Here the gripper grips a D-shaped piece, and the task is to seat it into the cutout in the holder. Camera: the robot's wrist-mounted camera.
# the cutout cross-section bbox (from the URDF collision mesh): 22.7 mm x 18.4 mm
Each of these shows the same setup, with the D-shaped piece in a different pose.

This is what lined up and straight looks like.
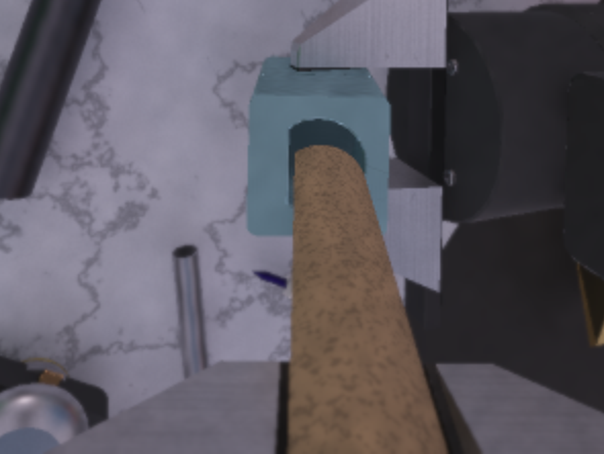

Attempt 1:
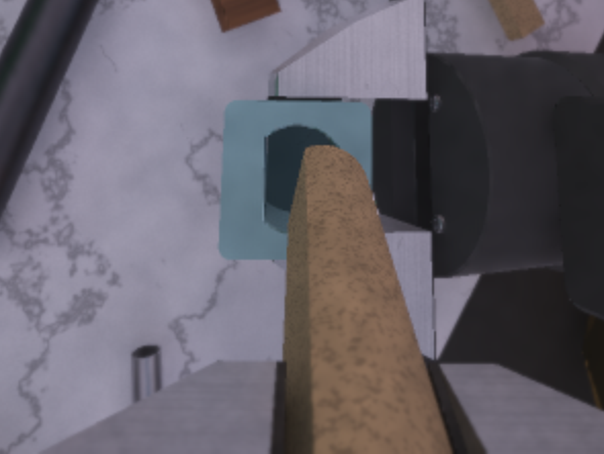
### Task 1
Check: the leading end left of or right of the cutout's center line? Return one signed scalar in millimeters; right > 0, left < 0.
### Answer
5.3
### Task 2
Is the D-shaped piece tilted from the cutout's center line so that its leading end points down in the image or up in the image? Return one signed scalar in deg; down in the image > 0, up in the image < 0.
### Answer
-14

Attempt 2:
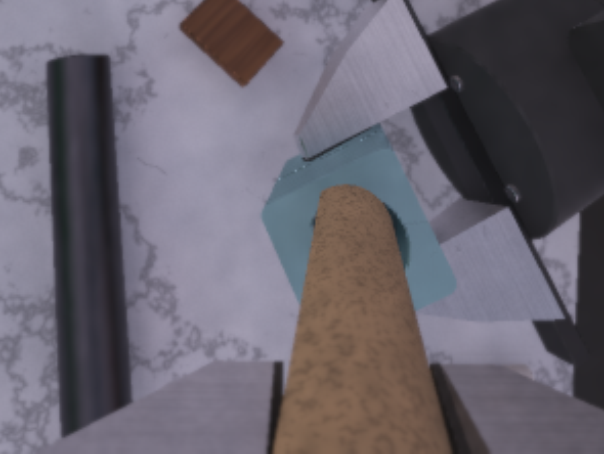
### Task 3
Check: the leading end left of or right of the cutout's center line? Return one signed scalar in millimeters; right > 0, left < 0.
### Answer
-2.2
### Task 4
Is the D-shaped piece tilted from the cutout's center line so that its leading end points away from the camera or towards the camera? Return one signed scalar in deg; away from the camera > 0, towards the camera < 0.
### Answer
0

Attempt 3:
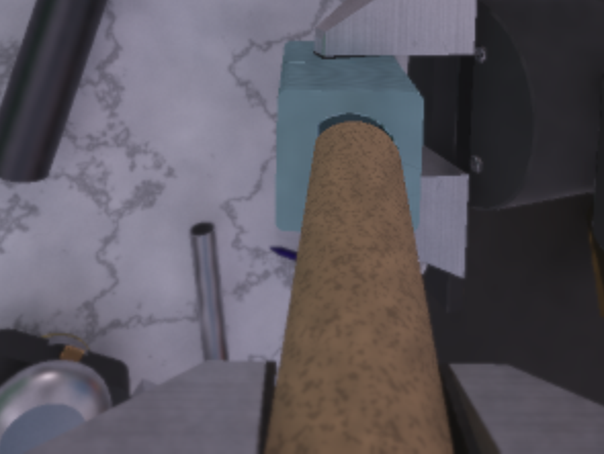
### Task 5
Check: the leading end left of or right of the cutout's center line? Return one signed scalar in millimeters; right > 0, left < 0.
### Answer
1.0
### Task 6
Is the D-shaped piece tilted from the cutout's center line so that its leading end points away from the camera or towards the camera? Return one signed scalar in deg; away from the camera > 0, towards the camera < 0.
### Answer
-1

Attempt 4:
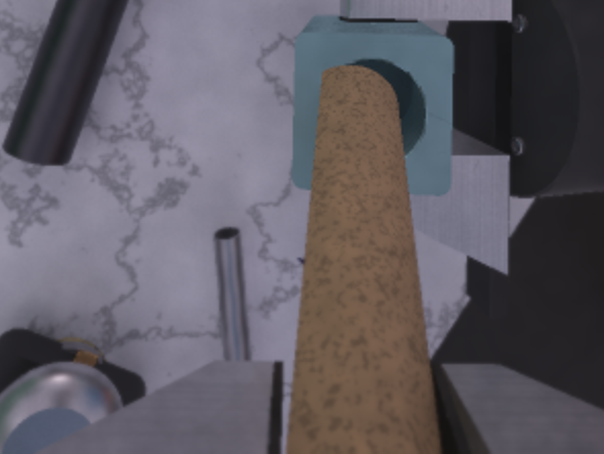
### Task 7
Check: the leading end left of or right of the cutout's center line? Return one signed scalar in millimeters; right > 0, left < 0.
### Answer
-4.8
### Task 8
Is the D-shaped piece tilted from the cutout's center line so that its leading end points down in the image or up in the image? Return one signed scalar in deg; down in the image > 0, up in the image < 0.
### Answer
-21

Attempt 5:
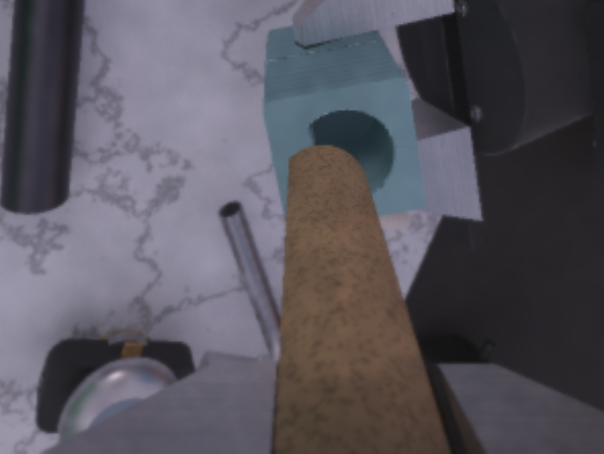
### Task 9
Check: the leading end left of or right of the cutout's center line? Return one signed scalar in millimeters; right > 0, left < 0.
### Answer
-6.6
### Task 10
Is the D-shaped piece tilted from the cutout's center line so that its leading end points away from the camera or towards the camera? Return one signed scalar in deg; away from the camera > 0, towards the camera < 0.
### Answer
10

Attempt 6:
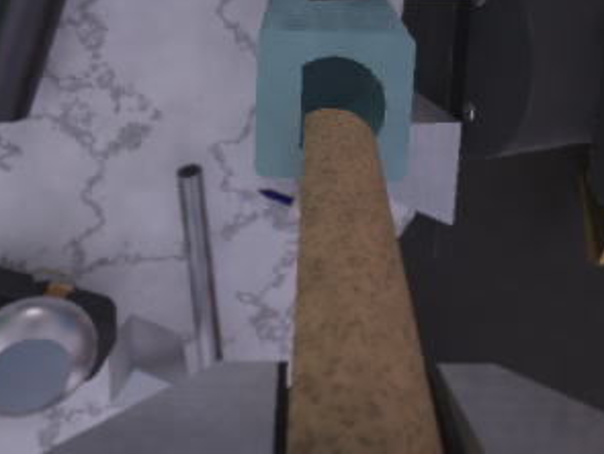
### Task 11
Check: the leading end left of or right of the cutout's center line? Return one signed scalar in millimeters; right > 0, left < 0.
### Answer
-1.7

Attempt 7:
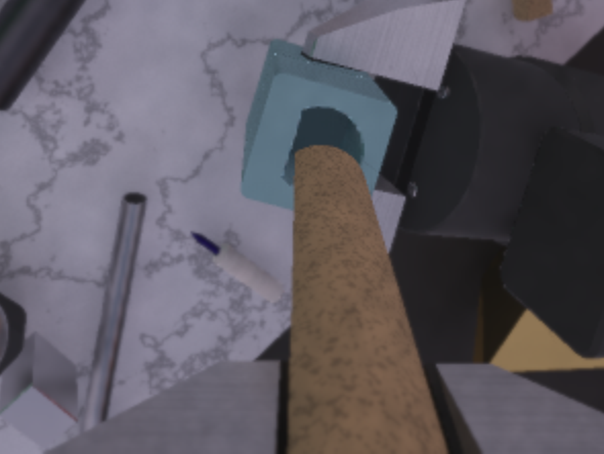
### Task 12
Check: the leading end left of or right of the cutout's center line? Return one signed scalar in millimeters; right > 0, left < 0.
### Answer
-2.1
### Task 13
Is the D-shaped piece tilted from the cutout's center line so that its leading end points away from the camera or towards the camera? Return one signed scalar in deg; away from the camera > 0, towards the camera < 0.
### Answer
2
